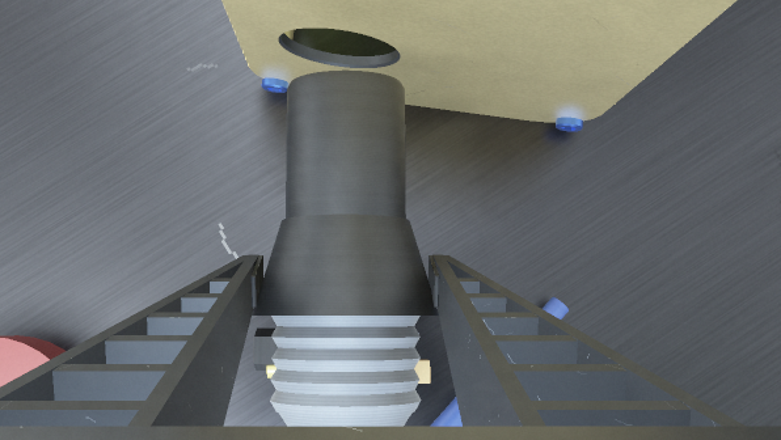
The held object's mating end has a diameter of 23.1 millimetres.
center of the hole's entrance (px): (339, 49)
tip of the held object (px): (345, 85)
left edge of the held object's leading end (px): (289, 84)
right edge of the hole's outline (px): (397, 57)
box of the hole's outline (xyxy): [280, 28, 397, 67]
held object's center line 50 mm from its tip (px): (345, 343)
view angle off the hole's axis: 73°
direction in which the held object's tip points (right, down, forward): [0.00, -0.99, 0.13]
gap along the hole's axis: 7.8 mm
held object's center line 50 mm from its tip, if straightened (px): (309, 341)
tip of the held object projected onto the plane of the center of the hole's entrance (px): (351, 47)

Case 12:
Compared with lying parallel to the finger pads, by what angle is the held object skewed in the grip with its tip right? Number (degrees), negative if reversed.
0

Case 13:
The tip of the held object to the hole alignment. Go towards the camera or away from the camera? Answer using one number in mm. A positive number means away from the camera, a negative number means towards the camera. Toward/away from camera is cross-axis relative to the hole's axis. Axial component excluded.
2.4

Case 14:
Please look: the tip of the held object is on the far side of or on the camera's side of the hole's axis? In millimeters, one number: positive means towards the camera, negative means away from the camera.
2.4
